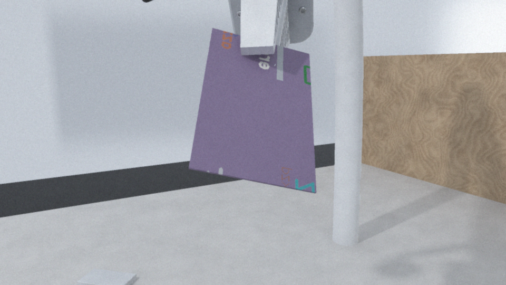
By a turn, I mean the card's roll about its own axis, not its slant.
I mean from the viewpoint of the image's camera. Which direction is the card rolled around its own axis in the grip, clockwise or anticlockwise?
clockwise
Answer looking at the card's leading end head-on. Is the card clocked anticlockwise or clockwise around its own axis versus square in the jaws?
clockwise
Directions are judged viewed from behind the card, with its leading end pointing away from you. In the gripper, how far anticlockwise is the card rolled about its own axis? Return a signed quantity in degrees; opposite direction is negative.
23.5
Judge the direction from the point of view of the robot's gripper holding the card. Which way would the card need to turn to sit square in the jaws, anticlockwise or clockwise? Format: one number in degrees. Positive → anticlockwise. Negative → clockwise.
-23.5
